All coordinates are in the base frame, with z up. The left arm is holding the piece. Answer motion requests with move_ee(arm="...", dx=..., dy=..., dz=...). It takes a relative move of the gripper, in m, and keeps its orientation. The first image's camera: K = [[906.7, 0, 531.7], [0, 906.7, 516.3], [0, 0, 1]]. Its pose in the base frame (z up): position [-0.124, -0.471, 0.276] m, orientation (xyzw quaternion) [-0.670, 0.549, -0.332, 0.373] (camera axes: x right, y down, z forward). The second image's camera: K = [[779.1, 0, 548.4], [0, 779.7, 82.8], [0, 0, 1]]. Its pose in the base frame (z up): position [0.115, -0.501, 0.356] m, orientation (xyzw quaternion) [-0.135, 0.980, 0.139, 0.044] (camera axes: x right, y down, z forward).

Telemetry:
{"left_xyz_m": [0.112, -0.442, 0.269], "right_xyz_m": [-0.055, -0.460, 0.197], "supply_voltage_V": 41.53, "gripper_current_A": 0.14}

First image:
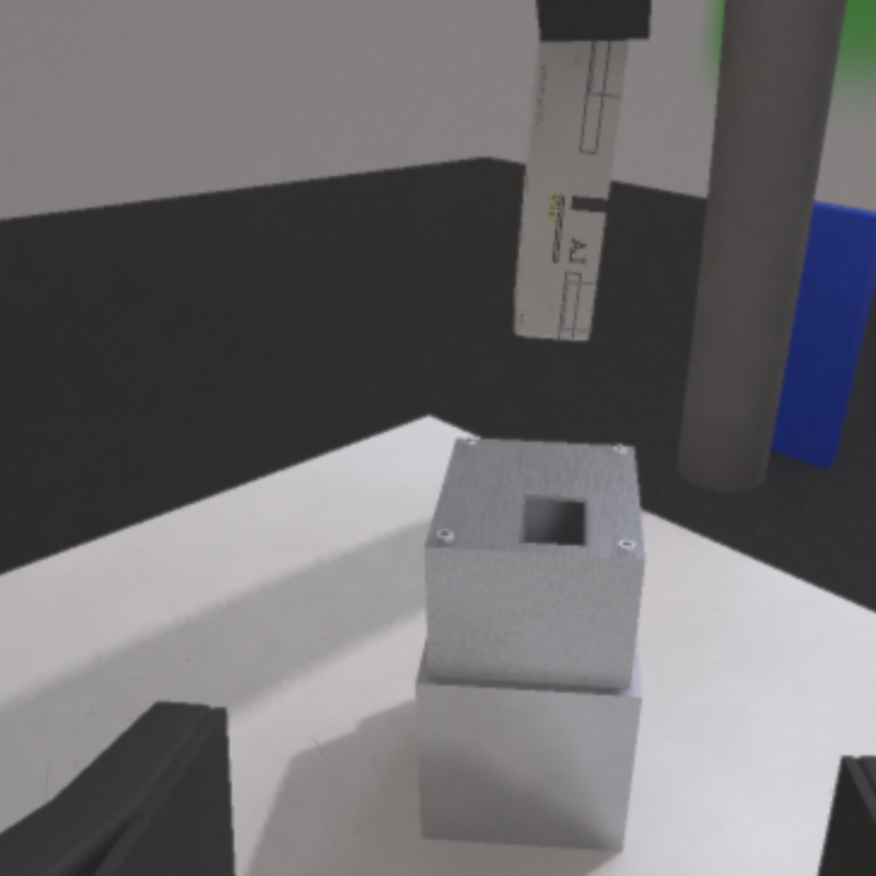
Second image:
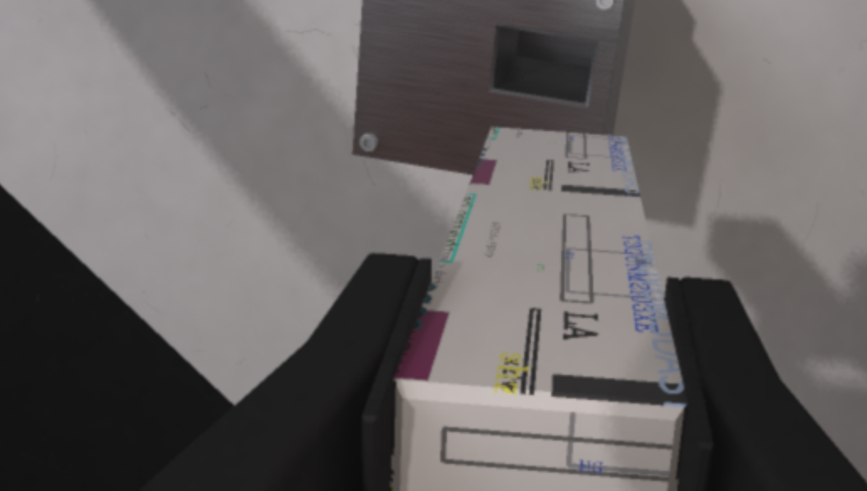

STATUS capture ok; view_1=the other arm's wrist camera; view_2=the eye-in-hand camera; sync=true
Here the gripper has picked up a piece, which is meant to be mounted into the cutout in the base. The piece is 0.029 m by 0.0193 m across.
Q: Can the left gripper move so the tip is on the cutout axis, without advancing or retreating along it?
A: move_ee(arm="left", dx=0.013, dy=-0.003, dz=0.000)
